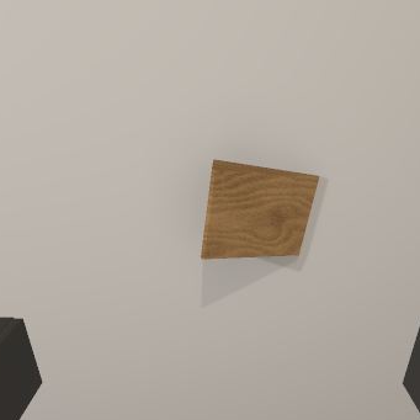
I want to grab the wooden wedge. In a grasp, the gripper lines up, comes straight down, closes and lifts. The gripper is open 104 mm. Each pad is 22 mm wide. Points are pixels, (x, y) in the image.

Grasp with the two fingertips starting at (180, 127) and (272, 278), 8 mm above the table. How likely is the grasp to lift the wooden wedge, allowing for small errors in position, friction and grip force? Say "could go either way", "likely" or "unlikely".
could go either way
